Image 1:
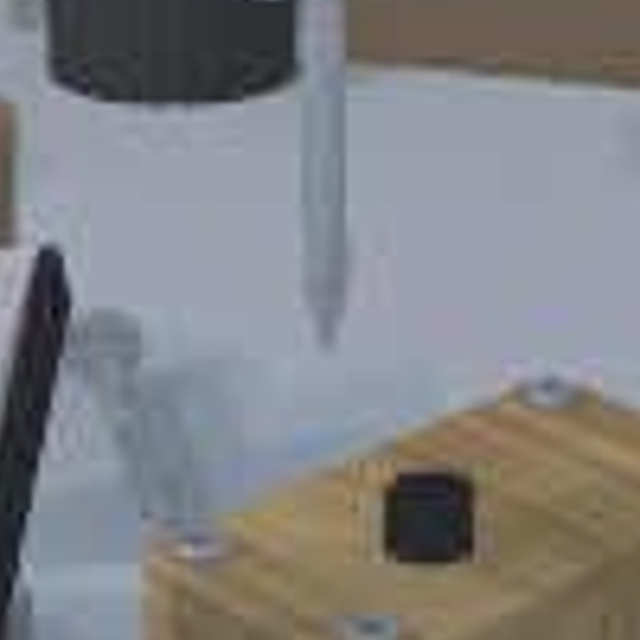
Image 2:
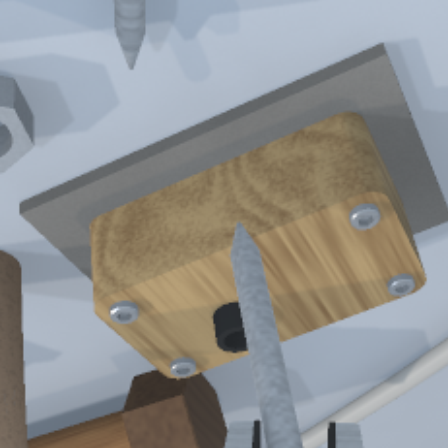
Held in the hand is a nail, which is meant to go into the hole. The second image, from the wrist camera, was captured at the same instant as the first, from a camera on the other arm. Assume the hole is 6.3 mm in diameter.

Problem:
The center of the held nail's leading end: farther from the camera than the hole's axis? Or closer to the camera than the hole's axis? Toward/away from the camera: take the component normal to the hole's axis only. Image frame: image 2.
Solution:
closer
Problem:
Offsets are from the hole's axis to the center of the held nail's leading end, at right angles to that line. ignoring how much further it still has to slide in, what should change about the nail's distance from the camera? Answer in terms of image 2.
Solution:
make it farther
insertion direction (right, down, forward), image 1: [-0.04, 0.96, 0.29]
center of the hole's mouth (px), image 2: (238, 339)
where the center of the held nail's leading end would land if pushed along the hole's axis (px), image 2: (238, 222)
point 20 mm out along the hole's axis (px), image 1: (432, 310)
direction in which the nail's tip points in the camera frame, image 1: [-0.01, 0.98, 0.21]
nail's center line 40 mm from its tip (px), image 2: (277, 410)
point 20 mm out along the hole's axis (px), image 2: (252, 423)
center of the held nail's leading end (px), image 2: (238, 223)
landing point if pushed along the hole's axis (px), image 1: (326, 353)
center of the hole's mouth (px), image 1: (430, 489)
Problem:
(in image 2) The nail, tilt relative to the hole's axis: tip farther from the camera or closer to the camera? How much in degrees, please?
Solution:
farther, 5 degrees
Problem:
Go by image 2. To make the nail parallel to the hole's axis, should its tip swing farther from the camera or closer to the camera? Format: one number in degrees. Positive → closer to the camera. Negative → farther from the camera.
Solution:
+5
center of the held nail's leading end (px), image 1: (326, 351)
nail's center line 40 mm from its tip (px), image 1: (321, 11)
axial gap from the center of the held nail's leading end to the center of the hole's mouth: 0.2 mm
